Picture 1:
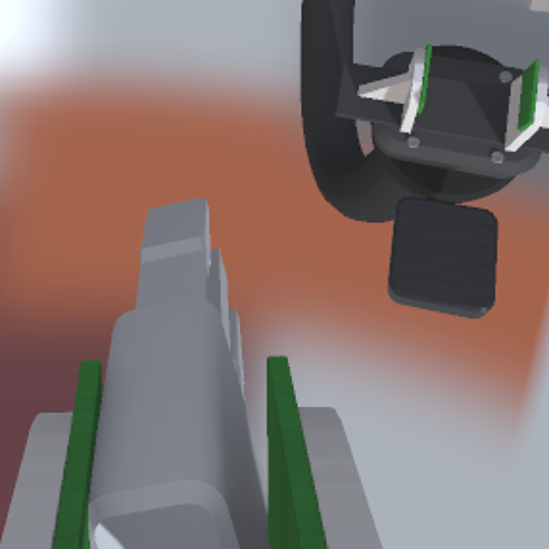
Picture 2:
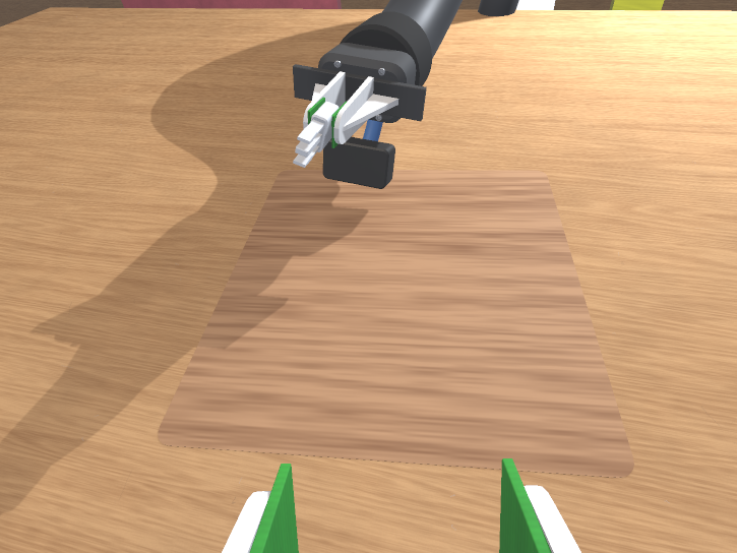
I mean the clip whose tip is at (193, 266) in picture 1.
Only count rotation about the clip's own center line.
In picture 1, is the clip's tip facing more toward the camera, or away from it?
Away
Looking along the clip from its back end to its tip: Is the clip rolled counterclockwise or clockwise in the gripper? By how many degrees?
Counterclockwise, 13.1 deg
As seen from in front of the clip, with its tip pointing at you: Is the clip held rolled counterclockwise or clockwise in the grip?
Clockwise
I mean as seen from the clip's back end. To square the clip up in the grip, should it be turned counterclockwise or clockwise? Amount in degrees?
Clockwise, 13.1 deg
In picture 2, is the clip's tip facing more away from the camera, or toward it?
Toward
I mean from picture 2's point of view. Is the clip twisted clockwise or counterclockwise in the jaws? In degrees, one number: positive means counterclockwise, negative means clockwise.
-13.1
